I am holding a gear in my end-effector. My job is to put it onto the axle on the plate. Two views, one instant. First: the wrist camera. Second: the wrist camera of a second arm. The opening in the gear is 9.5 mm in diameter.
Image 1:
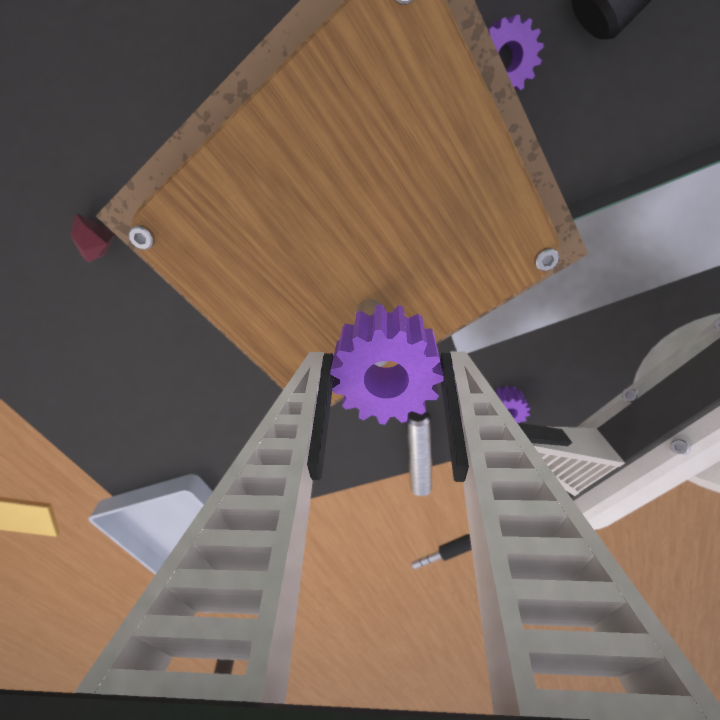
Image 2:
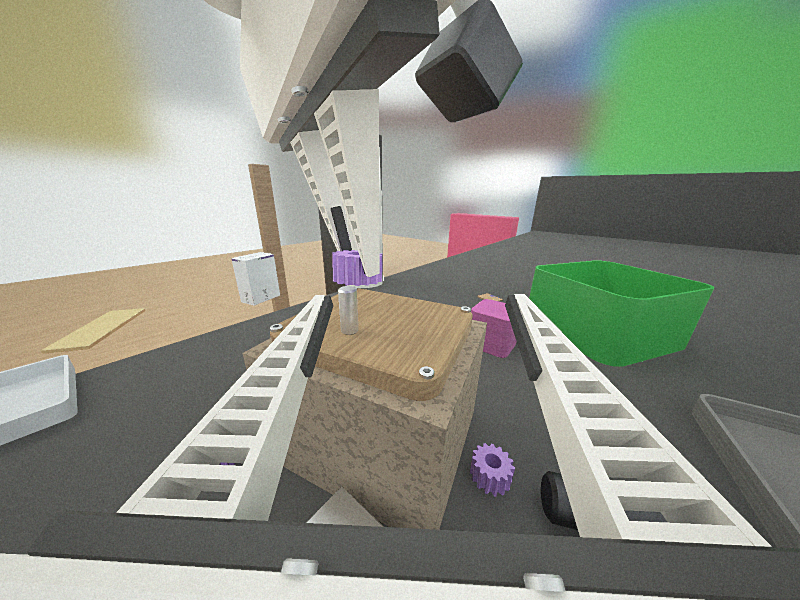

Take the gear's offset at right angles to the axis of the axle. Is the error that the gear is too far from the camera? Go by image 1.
No
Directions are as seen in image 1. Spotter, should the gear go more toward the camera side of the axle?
No
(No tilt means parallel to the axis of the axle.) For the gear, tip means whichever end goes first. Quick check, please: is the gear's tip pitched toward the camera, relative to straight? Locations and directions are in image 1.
No
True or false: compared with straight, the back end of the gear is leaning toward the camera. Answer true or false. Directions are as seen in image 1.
true
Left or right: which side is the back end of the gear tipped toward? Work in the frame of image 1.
Left
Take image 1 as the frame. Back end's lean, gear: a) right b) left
b
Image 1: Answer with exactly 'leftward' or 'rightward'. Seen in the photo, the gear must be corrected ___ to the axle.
leftward
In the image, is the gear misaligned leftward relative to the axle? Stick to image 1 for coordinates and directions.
No
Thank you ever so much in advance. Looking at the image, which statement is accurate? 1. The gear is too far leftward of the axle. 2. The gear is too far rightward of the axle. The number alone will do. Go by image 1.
2
